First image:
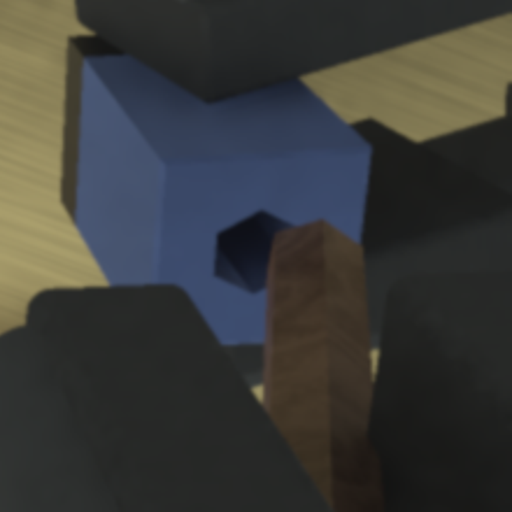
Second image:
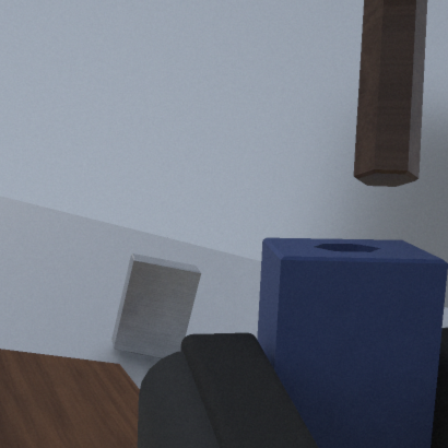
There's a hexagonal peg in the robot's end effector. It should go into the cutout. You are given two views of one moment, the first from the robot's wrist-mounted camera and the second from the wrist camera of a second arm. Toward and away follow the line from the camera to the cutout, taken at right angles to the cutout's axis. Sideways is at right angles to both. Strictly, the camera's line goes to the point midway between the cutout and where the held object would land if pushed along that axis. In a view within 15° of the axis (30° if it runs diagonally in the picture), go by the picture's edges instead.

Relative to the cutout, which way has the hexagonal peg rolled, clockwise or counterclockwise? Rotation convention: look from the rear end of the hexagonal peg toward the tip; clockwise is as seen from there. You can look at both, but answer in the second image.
Clockwise

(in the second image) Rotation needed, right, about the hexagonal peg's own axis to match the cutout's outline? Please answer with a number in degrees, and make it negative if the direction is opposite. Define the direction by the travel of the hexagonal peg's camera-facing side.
5

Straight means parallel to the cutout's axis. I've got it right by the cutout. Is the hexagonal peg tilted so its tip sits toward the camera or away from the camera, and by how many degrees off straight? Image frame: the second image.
Tip toward the camera, 20°

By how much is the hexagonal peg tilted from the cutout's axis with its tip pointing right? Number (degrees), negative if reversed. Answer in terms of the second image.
1

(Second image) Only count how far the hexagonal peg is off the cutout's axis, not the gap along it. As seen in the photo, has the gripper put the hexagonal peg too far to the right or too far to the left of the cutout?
It has put it too far to the right.

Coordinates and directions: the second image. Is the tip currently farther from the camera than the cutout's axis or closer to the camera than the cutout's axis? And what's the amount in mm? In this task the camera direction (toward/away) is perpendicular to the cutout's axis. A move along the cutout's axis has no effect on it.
Closer, 0.3 mm
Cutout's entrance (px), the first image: [257, 252]
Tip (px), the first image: [314, 258]
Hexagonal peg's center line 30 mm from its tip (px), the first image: [317, 440]
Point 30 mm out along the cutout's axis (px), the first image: [412, 450]
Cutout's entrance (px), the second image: [346, 247]
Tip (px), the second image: [385, 180]
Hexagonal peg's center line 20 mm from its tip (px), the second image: [394, 22]
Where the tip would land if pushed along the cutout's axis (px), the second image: [380, 249]
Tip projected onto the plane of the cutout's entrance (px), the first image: [275, 213]

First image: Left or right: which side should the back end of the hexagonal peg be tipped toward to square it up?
Right

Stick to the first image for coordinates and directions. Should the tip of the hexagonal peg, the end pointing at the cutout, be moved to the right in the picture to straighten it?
No
